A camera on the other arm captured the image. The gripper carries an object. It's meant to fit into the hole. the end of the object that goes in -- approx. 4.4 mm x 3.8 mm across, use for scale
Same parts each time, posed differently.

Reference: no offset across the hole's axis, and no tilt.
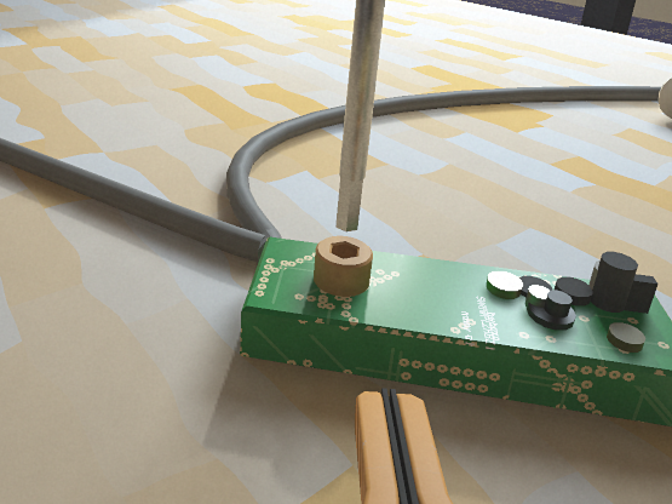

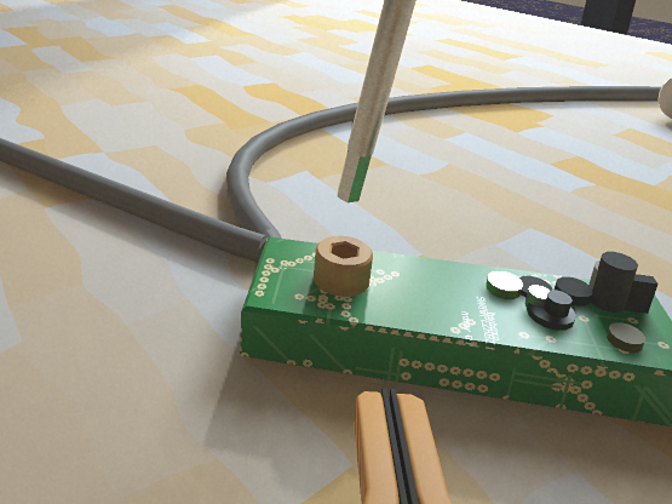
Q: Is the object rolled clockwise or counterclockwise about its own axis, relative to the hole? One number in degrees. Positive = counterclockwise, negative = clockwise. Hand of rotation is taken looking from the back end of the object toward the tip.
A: 2
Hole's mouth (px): (344, 249)
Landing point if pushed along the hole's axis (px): (342, 246)
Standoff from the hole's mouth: 10.1 mm

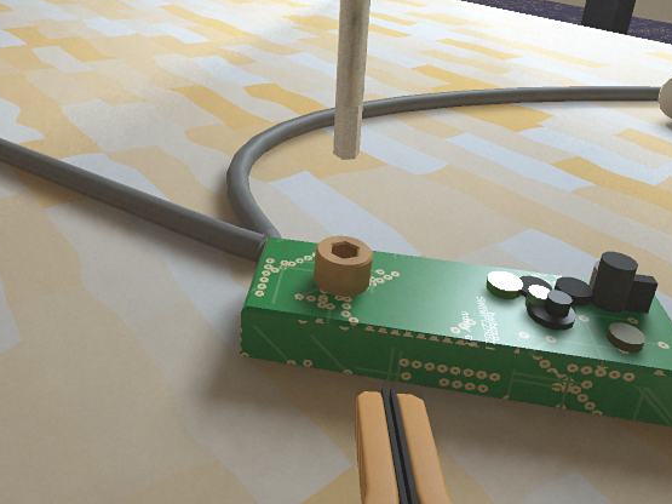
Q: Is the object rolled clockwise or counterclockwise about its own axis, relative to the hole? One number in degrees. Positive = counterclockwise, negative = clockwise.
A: -15
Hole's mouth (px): (344, 249)
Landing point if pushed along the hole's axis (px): (336, 249)
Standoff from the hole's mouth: 18.6 mm

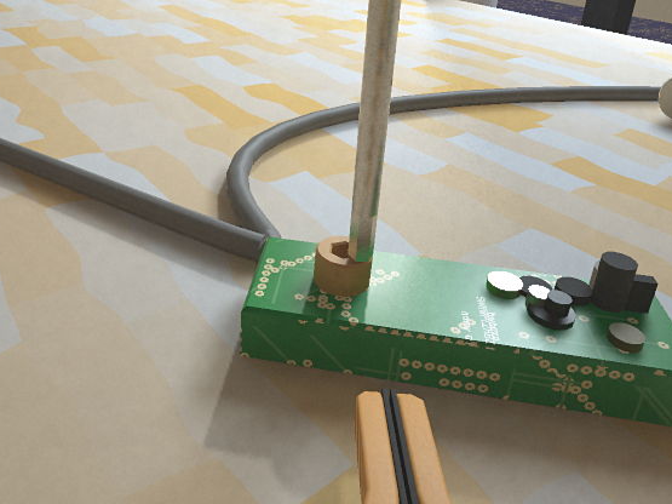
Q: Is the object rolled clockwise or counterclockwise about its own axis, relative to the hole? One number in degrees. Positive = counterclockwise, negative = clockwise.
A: -20
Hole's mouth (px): (344, 249)
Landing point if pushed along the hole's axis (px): (360, 257)
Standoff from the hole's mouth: 0.4 mm
